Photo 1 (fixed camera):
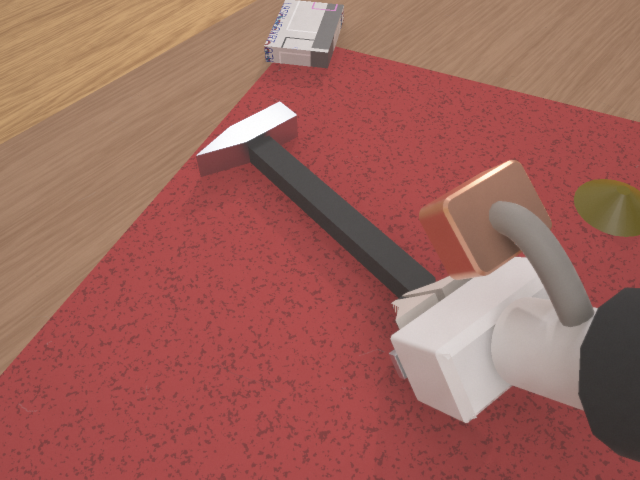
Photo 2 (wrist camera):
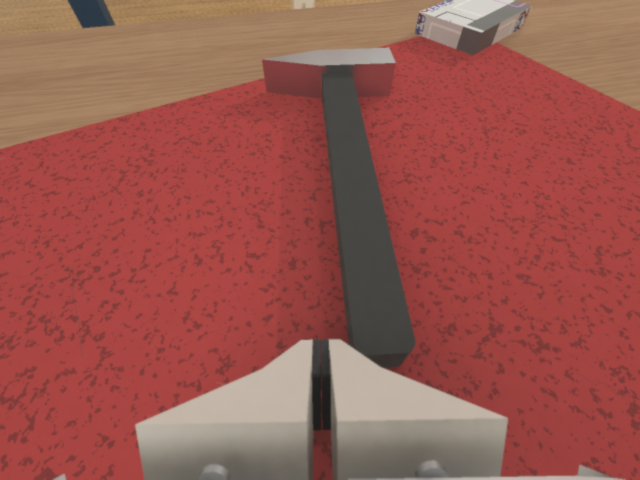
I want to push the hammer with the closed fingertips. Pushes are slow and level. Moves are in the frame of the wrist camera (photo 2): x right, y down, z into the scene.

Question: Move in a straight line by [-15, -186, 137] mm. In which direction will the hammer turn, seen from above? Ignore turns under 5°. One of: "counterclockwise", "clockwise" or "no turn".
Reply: clockwise
